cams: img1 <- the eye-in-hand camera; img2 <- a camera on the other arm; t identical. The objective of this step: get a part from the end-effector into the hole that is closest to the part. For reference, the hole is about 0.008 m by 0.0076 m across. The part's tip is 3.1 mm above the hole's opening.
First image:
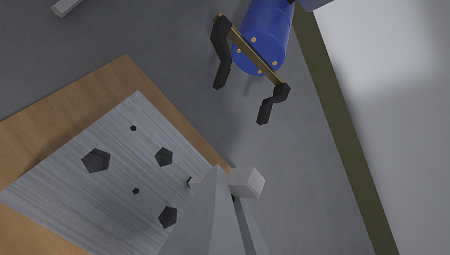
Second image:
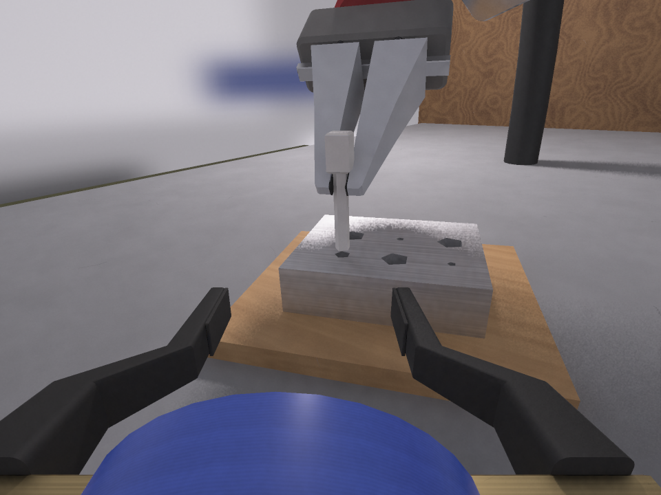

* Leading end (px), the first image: (192, 183)
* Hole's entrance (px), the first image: (191, 182)
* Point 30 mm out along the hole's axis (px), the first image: (217, 181)
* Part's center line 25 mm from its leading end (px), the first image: (215, 183)
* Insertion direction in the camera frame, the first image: [-0.67, 0.23, 0.71]
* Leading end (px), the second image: (342, 248)
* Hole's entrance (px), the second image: (342, 254)
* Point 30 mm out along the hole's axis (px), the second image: (341, 198)
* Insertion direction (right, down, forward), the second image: [0.03, 0.91, 0.41]
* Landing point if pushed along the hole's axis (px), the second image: (342, 253)
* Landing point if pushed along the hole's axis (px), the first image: (190, 183)
